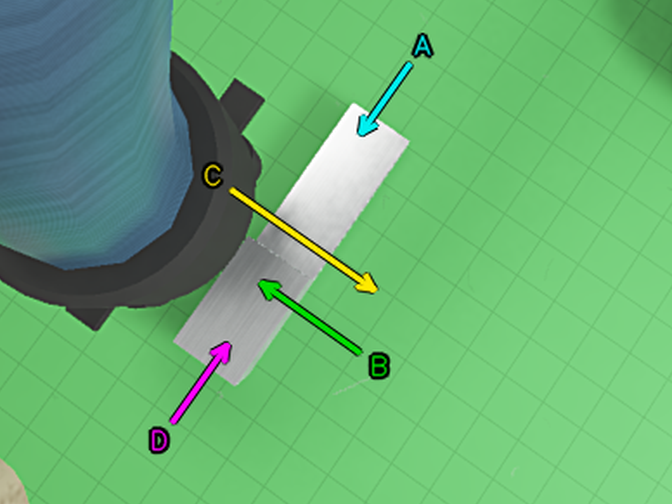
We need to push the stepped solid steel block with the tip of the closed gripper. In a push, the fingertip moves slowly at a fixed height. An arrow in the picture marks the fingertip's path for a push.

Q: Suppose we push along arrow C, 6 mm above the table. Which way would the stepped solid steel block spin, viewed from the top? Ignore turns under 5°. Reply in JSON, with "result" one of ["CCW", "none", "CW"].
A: {"result": "CW"}
